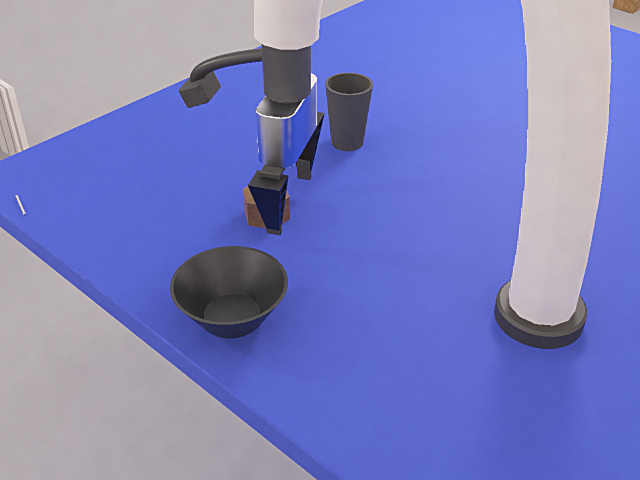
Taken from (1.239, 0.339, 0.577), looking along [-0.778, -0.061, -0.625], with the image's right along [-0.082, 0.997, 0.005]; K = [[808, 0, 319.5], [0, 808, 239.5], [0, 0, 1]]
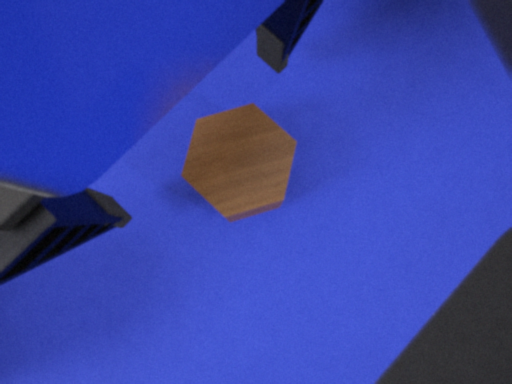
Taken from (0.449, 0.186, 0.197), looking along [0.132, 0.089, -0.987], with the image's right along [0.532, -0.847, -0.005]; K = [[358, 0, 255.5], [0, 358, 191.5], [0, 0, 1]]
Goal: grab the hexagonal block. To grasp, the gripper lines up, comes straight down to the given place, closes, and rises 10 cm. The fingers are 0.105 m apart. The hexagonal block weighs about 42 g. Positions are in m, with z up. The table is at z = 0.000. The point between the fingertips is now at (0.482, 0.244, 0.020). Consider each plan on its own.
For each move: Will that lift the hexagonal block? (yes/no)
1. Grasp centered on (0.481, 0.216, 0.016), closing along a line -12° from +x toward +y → yes
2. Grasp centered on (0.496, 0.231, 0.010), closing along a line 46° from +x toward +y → yes
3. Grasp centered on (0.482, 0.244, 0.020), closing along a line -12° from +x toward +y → no
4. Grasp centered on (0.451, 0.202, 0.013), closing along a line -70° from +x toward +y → no
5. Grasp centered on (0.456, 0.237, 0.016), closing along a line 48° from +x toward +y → no
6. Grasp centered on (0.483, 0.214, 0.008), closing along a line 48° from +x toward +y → yes
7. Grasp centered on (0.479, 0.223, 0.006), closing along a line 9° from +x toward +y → yes
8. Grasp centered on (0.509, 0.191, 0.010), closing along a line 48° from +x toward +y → no
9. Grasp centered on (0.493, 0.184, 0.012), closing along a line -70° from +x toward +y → no
